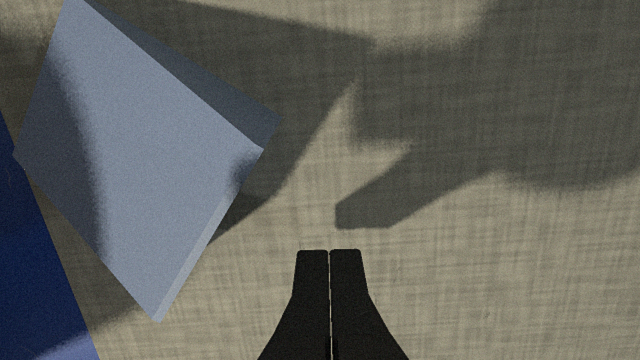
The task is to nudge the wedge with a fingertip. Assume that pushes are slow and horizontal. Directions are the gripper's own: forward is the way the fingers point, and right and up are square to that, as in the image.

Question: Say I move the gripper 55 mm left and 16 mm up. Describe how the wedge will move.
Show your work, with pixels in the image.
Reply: The push goes from (329, 262) to (114, 216).
In the image, it goes mostly left.
The center of mass is at (158, 162). Projected to the push's height, it's at (154, 164).
The push's line passes below the center of mass.
Pushing left, below the center of mass, turns it clockwise.
Answer: It slides, and turns clockwise by about 45° (seen from above).

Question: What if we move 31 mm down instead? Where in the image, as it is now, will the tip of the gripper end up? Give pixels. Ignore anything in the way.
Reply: (331, 351)
